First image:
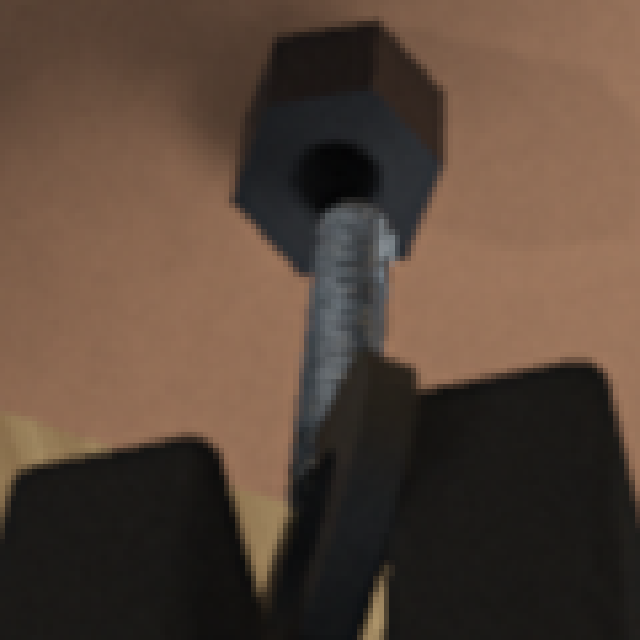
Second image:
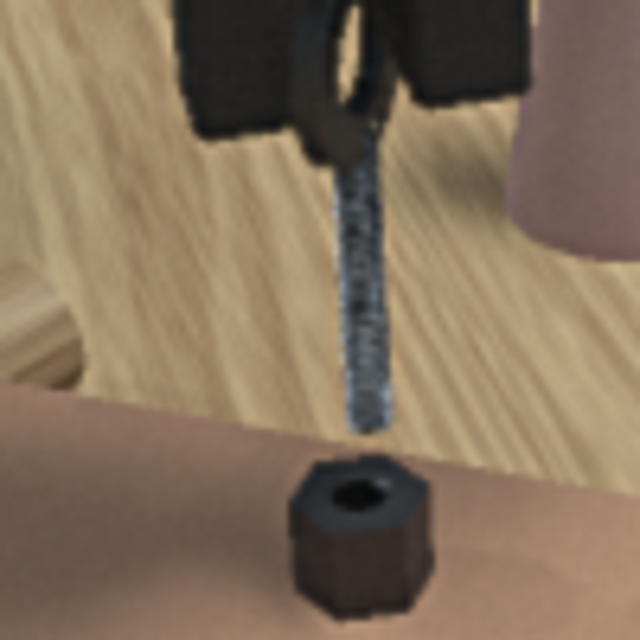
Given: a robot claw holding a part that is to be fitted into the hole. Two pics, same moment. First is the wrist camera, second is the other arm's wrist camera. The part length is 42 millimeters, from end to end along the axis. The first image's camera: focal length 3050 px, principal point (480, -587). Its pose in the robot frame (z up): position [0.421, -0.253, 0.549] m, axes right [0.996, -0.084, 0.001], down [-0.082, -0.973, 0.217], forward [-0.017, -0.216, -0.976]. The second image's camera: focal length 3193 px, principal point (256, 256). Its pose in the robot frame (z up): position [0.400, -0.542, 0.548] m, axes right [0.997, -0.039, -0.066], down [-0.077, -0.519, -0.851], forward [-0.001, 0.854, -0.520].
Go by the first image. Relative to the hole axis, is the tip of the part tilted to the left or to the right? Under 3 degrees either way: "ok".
ok
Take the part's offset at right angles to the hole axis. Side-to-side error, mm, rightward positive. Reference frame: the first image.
1.2 mm
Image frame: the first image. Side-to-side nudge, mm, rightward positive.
-1.2 mm
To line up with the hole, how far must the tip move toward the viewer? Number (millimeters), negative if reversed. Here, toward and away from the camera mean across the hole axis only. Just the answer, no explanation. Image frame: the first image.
-0.4
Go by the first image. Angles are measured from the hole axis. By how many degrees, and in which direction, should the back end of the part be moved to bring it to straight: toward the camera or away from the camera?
3°, away from the camera
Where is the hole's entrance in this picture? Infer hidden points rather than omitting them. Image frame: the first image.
(336, 183)
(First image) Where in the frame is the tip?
(354, 236)
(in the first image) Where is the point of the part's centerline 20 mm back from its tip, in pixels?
(337, 421)
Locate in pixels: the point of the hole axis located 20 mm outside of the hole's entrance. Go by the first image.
(318, 375)
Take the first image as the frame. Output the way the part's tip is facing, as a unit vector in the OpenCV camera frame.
[0.00, -0.16, 0.99]
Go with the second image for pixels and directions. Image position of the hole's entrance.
(358, 492)
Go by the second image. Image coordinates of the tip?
(370, 424)
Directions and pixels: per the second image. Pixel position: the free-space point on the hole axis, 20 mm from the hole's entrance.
(346, 285)
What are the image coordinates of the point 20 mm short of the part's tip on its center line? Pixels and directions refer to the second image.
(358, 204)
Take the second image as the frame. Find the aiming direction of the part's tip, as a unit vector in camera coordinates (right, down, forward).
[0.06, 0.88, 0.47]
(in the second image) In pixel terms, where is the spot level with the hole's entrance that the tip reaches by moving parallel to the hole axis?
(374, 490)
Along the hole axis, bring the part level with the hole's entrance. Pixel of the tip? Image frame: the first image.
(359, 179)
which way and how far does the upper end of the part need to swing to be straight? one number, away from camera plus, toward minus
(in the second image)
-3°
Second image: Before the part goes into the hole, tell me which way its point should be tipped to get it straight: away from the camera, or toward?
Away
